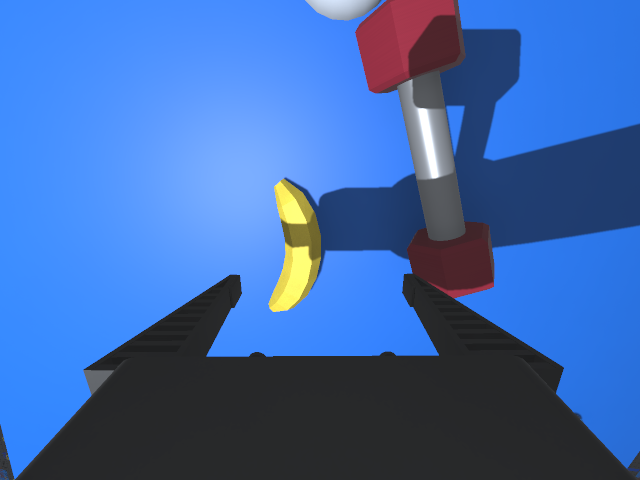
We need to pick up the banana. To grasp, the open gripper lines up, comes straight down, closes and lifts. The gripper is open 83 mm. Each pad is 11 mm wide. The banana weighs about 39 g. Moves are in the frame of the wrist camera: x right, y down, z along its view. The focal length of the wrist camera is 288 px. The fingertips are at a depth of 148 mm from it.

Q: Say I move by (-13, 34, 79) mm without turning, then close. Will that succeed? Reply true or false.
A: false

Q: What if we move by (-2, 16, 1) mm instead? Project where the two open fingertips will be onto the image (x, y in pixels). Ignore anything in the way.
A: (237, 314) and (397, 314)

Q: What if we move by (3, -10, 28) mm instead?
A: (259, 261) and (395, 260)

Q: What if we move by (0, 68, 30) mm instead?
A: (254, 386) and (388, 385)

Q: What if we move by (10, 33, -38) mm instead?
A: (241, 385) and (458, 384)
